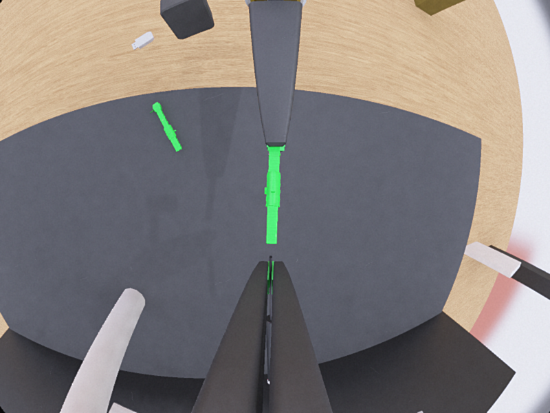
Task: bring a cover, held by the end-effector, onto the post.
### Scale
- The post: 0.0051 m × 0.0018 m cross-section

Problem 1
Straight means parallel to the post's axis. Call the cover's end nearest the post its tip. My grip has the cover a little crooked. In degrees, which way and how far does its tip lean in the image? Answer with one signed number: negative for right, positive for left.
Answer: 2°
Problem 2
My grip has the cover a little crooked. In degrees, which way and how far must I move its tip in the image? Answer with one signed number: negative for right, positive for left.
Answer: -2°
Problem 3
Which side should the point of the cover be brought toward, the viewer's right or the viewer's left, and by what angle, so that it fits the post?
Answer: The viewer's right, 2°
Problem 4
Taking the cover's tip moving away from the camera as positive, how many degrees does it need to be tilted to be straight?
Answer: 12°
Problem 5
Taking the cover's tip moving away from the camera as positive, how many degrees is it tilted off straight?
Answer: -12°
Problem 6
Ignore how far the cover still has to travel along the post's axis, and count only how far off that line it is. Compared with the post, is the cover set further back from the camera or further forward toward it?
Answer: Further forward
